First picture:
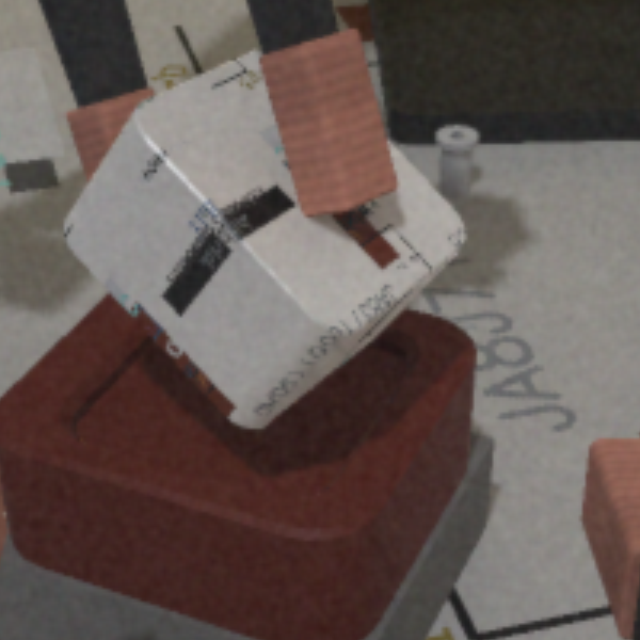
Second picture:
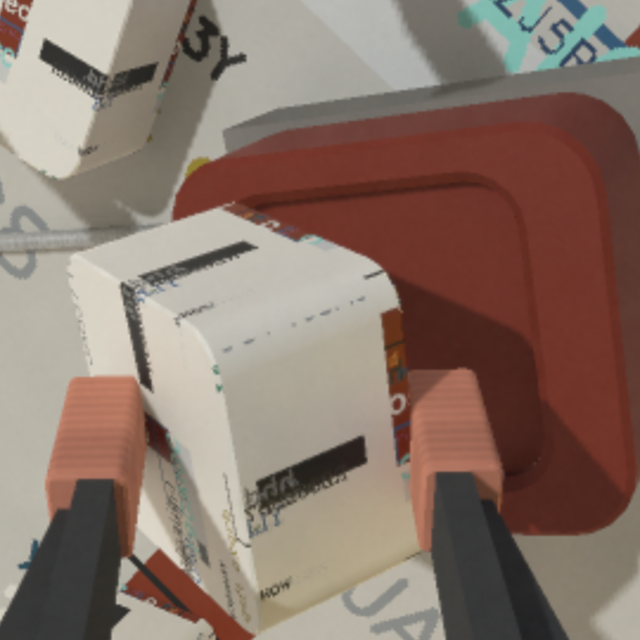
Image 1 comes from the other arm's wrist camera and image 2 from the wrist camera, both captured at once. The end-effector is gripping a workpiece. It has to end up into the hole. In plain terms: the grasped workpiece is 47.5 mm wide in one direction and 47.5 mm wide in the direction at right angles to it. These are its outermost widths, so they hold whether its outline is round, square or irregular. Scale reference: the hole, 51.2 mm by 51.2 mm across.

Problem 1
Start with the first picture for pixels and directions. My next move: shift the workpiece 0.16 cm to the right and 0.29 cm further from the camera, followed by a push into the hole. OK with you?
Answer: No. Swing the workpiece's rear end 31 degrees to the left and 17 degrees further from the camera, pivoting on its leading end. Roll it 9 degrees anticlockwise, as seen from its rear end. Then make that move, and slide it straight in.

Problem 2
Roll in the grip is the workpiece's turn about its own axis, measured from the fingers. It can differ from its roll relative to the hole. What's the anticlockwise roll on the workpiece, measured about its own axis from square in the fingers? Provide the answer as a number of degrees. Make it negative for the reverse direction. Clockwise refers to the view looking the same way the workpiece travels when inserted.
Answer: 13
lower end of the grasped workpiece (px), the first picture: x=229, y=280
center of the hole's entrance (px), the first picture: x=244, y=381
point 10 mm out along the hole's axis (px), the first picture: x=241, y=337
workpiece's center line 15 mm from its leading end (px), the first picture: x=272, y=227
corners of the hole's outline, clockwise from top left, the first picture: x=189, y=283, x=422, y=341, x=311, y=501, x=52, y=425
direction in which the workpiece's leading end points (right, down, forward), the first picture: [-0.52, 0.49, 0.70]
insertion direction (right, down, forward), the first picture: [0.01, 0.76, 0.65]
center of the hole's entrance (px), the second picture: x=380, y=344
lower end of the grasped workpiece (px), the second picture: x=321, y=375
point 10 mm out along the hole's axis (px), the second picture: x=358, y=364
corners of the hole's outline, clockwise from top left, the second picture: x=219, y=209, x=507, y=179, x=547, y=482, x=275, y=481
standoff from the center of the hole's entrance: 2.40 cm
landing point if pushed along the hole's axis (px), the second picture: x=377, y=325
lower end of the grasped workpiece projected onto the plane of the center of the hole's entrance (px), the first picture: x=236, y=391

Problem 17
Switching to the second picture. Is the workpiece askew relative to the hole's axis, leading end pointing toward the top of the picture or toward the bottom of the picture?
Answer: up

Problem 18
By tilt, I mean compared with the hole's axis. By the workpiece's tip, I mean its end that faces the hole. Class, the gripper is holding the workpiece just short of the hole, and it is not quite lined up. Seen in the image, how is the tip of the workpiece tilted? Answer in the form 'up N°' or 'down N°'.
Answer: up 8°
